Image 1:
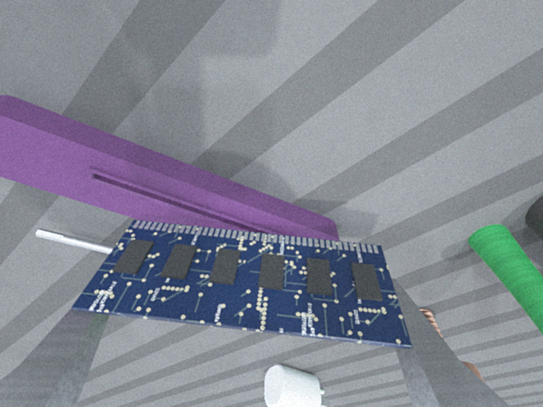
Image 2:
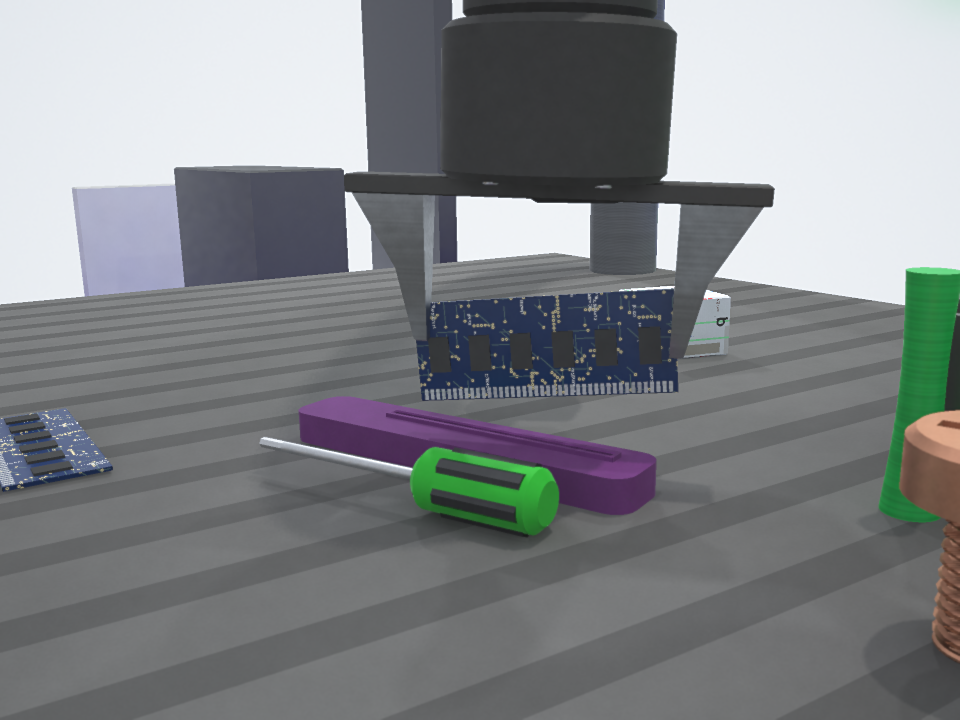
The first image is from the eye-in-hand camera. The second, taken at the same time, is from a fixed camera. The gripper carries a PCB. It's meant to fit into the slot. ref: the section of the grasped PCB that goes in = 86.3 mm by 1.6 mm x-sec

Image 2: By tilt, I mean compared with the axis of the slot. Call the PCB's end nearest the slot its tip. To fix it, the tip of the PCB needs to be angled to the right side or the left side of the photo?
It needs to be angled to the left side.

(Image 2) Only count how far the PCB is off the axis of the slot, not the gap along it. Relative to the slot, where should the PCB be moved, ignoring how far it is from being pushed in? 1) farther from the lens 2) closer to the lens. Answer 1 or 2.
2

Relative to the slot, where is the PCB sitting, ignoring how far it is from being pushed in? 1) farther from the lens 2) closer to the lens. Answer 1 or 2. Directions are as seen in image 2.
1

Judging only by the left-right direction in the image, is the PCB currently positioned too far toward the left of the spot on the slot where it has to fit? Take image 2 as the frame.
No

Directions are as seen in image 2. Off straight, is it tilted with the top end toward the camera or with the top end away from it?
Top away
